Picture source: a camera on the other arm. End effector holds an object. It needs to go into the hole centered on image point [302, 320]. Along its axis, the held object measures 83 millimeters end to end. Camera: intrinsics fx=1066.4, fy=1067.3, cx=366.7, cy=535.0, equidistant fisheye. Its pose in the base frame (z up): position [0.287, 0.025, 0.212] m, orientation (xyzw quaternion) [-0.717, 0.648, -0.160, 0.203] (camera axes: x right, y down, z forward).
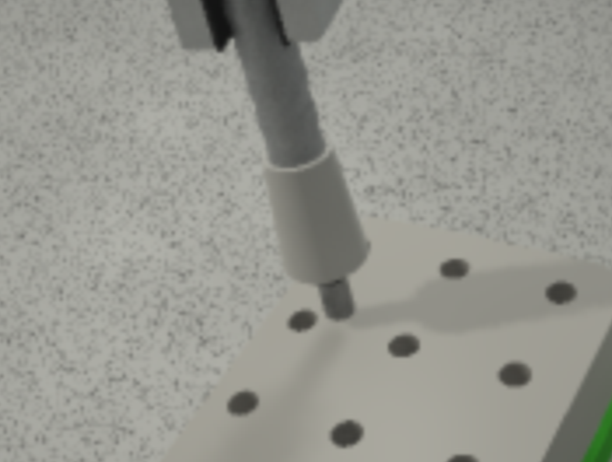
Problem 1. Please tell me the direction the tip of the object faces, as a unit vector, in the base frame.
[-0.09, -0.16, -0.98]
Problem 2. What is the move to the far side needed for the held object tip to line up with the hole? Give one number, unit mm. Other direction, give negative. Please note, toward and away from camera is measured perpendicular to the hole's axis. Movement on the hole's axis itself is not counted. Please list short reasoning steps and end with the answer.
Tip at [340, 311], hole at [302, 320]
Gap along the axis ≈ 3.2 mm
Pushed straight in, it lands at [343, 320]
Its miss has a component of 12.1 px to the near side
Scale that way ≈ 2.9 px/mm
Offset = 12.1 / 2.9 = 4.2 mm
Final answer: +4.2
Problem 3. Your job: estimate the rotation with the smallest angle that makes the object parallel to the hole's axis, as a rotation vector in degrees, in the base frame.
[0, -2, 0]
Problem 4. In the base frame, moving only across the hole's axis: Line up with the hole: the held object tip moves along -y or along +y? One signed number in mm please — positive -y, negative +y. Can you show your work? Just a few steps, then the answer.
Move right ≈ -8.9 mm, along [0.35, -0.93, 0.13]
Move to the far side ≈ 4.2 mm, along [0.94, 0.33, -0.11]
y: -8.9 × -0.93 + 4.2 × 0.33 = 9.7 mm
Final answer: -9.7
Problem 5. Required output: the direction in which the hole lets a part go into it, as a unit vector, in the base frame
[-0.06, -0.16, -0.99]
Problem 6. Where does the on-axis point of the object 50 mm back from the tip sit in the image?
[290, 127]
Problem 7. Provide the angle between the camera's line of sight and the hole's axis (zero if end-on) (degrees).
48°
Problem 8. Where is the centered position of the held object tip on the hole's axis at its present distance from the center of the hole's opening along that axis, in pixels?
[299, 311]
